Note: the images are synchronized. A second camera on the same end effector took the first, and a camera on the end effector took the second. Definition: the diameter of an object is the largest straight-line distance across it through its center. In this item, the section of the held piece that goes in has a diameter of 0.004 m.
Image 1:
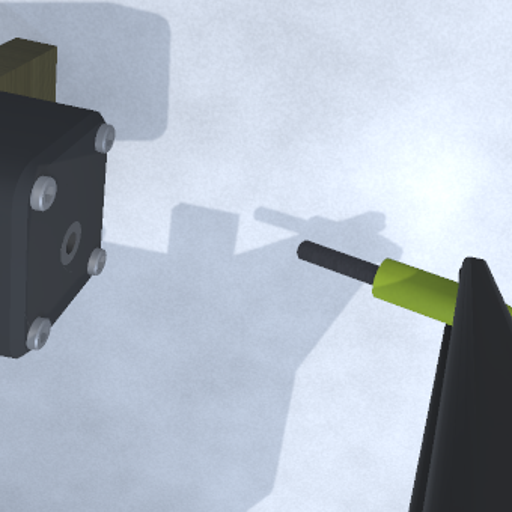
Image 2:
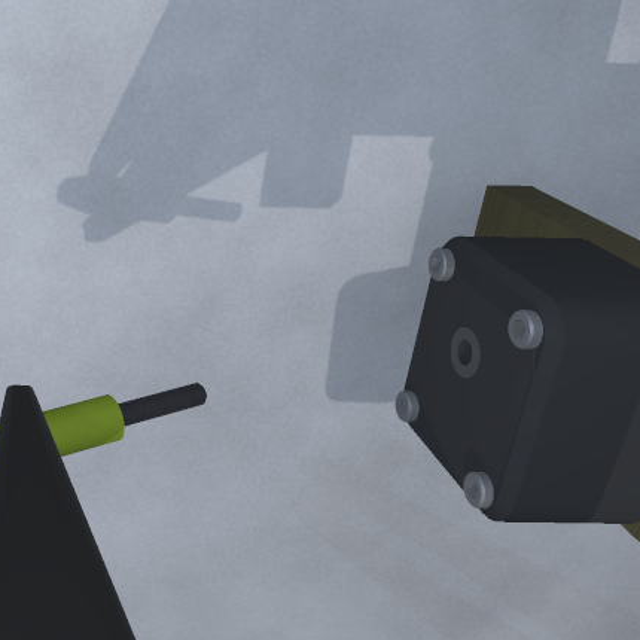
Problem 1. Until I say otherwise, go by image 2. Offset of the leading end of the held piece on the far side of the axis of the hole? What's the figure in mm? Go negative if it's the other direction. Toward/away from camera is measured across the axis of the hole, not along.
4.5
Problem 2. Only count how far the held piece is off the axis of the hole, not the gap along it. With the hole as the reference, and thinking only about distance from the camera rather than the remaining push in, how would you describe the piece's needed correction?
Closer to the camera
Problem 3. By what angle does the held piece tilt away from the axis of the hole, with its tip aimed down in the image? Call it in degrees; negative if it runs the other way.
-13.7
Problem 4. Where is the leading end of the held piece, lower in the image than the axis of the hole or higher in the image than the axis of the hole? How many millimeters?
7.8 mm lower
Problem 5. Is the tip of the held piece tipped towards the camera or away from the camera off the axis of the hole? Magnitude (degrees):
17.2° away
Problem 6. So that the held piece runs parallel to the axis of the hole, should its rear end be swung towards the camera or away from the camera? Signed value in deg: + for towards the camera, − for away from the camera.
-17.2
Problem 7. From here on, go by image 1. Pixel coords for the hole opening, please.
[71, 243]
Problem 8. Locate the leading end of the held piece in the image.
[300, 248]
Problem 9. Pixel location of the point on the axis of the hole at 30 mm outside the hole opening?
[221, 272]
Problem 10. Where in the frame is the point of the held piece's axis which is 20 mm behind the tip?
[390, 280]
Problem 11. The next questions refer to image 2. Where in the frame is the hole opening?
[465, 352]
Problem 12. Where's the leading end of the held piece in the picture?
[202, 392]
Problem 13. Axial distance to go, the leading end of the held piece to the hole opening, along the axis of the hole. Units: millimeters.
44.8 mm
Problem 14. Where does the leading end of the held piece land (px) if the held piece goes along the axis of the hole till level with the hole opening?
[452, 397]
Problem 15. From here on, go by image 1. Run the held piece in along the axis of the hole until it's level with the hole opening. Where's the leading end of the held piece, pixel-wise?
[73, 203]
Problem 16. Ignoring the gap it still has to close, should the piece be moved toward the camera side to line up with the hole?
No
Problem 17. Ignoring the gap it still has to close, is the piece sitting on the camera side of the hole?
Yes
